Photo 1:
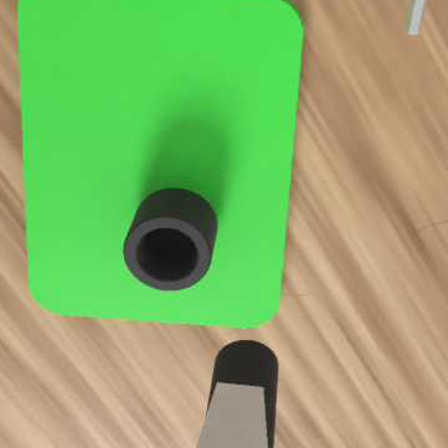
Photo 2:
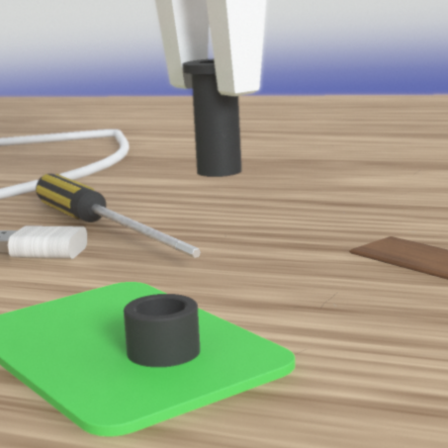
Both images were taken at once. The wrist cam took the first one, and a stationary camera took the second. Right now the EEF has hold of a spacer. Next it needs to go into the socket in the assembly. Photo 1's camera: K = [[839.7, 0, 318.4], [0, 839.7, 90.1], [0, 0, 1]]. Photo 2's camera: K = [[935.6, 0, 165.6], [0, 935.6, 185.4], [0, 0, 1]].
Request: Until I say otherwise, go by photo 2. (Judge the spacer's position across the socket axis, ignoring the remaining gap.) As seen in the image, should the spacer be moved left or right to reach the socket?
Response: Left
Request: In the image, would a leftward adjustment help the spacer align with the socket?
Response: Yes
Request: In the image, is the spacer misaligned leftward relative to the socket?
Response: No
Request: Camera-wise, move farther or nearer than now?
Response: Nearer
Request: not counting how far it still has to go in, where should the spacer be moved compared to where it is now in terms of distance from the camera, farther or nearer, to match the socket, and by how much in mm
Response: nearer, 9.1 mm
